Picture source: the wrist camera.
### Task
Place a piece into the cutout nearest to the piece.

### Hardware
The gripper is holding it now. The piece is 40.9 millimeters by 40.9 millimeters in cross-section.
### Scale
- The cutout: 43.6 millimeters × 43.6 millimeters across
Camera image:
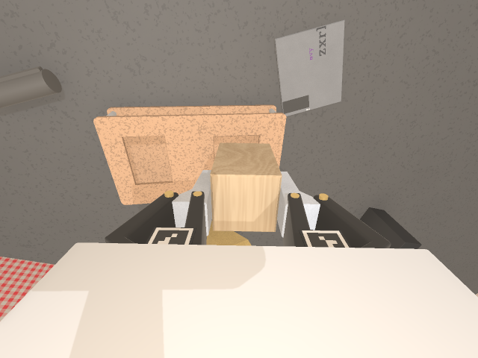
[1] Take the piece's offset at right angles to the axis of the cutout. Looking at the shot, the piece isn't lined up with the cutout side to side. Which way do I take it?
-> Left

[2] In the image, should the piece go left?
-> Yes

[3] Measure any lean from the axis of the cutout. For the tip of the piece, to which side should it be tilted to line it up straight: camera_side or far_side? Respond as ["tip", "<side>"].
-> ["tip", "camera_side"]

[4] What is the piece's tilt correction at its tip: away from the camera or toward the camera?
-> The tip needs 8° toward the camera.

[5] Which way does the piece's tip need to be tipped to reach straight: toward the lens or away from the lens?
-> Toward the lens, by 8°.

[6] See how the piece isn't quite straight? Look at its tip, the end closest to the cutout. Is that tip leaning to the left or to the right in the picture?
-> Right

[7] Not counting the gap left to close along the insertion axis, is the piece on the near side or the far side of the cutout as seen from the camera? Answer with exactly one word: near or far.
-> near

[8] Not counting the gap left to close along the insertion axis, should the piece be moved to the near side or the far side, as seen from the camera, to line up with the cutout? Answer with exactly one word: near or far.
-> far

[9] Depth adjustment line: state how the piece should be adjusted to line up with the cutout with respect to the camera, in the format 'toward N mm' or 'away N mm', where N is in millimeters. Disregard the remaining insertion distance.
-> away 5.8 mm
